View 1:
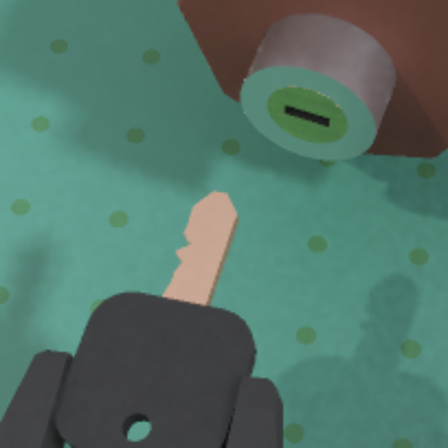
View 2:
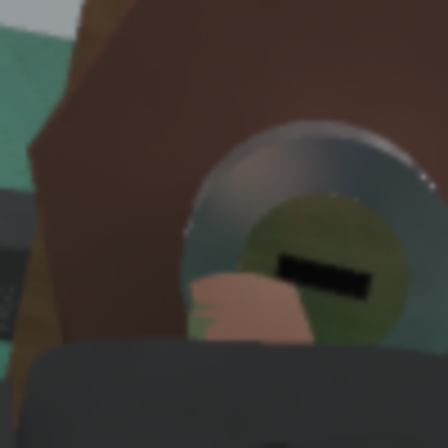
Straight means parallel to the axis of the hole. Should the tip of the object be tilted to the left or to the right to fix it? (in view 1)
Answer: The tip should be tilted to the right.
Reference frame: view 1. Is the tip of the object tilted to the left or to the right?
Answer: The tip is tilted to the left.
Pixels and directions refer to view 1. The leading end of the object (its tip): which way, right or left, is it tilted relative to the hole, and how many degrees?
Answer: Left, 4°
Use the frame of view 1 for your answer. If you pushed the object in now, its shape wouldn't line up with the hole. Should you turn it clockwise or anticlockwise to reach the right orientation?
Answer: Turn it clockwise.
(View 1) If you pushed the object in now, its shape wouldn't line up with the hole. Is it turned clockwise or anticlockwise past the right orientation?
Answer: It's turned anticlockwise past it.
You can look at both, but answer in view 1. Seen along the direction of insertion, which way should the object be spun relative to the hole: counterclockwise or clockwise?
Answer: It should be spun clockwise.
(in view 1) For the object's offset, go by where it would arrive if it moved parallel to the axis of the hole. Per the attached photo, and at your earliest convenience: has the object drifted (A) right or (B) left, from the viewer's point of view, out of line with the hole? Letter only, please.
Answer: B
